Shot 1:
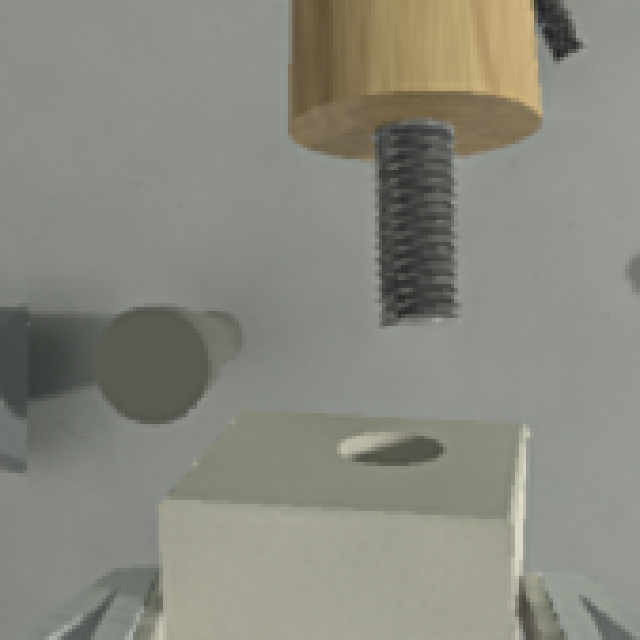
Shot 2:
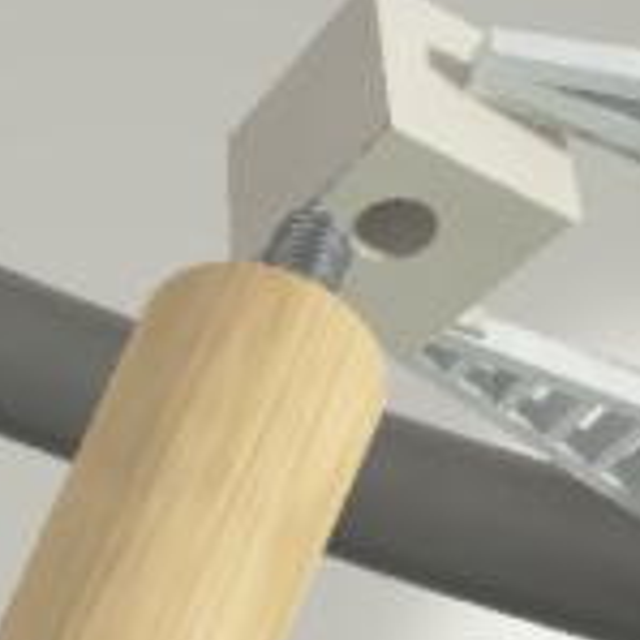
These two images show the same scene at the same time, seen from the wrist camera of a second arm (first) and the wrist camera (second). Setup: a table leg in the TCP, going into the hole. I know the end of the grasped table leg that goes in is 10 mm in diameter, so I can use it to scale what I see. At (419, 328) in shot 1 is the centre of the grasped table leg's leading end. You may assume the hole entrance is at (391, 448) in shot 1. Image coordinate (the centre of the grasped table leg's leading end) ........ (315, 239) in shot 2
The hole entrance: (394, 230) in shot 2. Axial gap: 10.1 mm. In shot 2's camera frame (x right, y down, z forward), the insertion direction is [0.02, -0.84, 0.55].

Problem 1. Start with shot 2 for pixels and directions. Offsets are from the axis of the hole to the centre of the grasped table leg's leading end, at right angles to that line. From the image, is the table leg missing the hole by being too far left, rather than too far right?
Yes
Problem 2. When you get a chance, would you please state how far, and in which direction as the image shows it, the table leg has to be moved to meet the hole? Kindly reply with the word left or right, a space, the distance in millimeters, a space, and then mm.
right 9.9 mm
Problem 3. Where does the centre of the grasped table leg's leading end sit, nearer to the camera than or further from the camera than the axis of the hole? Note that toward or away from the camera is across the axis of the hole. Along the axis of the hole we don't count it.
nearer
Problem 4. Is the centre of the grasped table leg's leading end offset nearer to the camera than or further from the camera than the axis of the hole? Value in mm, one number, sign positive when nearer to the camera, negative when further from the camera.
+10.7
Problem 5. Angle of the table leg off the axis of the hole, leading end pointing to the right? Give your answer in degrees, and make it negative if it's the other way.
+18
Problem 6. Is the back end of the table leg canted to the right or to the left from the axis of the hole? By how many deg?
18° left
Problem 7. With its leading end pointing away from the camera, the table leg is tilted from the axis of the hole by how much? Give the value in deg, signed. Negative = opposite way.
+10
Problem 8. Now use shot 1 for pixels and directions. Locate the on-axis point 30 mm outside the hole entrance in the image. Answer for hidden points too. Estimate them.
(394, 166)
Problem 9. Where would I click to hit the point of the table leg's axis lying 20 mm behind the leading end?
(414, 157)
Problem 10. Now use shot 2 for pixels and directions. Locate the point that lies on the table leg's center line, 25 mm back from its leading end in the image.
(255, 374)
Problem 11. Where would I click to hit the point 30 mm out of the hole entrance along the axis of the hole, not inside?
(415, 411)
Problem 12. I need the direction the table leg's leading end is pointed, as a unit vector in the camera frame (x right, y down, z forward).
[0.35, -0.73, 0.59]
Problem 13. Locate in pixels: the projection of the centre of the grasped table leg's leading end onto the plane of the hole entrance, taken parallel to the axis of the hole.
(311, 181)
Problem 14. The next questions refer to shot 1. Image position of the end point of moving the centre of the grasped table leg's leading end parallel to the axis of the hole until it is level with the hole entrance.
(418, 411)
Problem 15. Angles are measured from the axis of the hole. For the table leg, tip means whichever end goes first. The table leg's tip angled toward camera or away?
toward
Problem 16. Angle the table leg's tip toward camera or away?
away
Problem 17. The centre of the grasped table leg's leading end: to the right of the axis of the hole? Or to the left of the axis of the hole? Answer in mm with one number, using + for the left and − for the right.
-3.0
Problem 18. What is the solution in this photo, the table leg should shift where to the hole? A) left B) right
A
